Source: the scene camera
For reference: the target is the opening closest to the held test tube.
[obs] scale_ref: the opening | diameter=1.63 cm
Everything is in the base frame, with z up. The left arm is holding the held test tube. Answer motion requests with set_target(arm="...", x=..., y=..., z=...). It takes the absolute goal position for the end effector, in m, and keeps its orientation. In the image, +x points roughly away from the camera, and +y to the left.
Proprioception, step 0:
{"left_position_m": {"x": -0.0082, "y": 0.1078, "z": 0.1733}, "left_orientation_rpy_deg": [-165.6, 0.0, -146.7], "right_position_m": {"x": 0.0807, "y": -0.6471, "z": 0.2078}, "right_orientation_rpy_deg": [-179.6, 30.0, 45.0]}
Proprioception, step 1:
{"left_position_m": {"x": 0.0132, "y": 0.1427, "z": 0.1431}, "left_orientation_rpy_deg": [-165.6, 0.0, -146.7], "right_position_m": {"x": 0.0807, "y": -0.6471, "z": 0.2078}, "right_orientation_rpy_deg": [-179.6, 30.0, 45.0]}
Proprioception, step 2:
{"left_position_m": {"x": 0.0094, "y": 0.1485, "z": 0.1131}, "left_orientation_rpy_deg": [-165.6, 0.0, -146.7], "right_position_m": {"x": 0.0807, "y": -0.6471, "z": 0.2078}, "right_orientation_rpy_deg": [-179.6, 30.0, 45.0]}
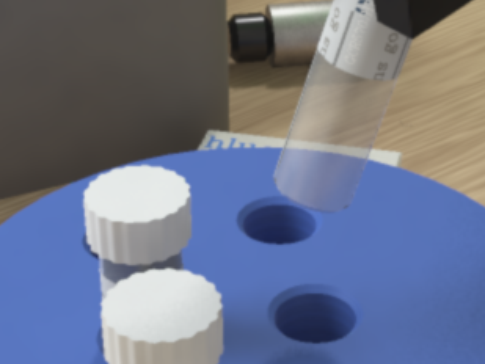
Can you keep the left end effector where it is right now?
set_target(arm="left", x=0.0094, y=0.1485, z=0.1131)
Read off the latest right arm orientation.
[-179.6, 30.0, 45.0]
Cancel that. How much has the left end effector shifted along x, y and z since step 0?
{"x": 0.0176, "y": 0.0407, "z": -0.0602}
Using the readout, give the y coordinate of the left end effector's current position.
0.1485 m
